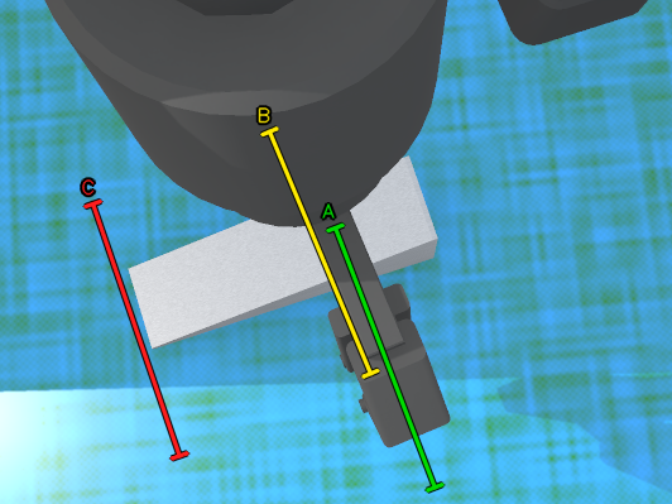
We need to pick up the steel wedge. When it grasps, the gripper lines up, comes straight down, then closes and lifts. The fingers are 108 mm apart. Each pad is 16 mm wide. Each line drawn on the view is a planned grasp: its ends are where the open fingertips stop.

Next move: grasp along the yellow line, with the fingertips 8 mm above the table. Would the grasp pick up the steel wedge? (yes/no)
yes
